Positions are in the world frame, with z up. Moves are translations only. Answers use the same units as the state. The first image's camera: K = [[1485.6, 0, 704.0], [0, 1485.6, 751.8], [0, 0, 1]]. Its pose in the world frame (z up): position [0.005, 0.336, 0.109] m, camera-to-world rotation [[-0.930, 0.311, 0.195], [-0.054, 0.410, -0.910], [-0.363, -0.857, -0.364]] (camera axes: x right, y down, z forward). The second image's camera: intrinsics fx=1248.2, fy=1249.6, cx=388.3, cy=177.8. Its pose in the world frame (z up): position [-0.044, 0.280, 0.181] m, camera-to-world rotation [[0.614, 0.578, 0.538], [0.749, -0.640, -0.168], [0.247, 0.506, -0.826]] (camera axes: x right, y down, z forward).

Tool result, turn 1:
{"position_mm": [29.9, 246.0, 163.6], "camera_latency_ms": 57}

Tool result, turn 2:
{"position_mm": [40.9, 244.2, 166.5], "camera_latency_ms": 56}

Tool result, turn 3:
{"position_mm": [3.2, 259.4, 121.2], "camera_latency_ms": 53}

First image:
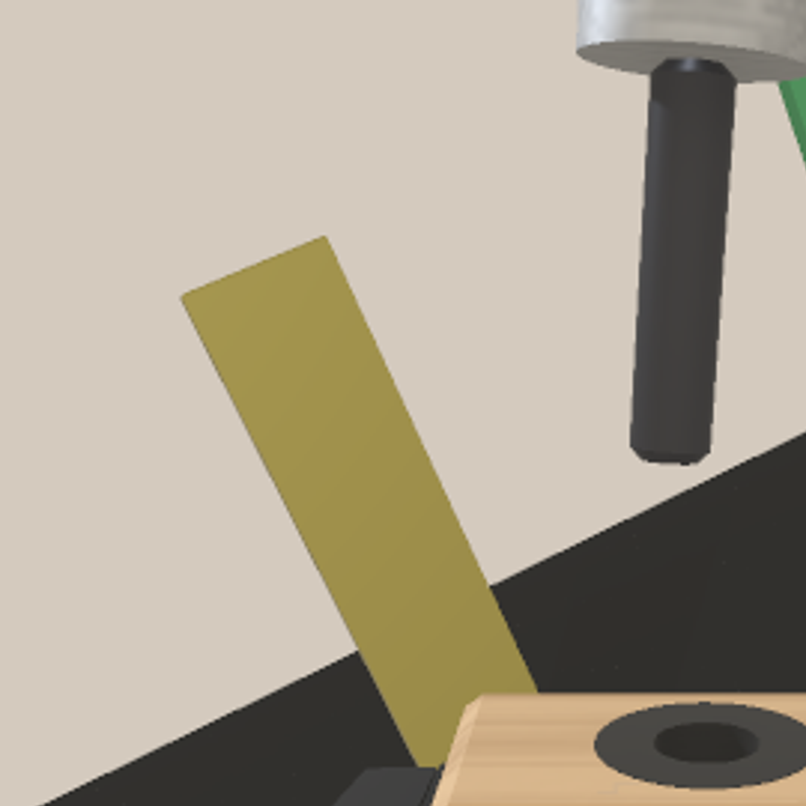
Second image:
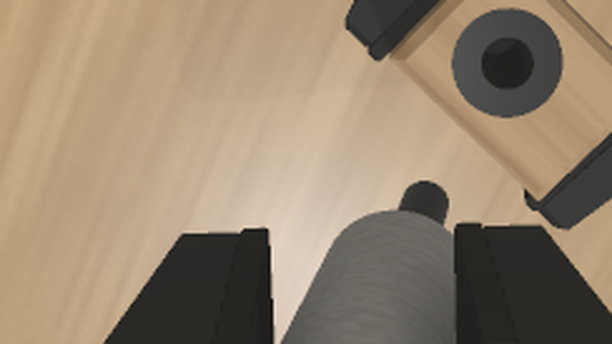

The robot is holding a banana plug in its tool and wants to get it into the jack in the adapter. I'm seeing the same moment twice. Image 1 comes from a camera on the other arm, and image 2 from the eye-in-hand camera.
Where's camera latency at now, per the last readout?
53 ms
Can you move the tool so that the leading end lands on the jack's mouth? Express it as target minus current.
[1.2, 12.3, -9.9]
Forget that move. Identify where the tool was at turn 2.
[40.9, 244.2, 166.5]
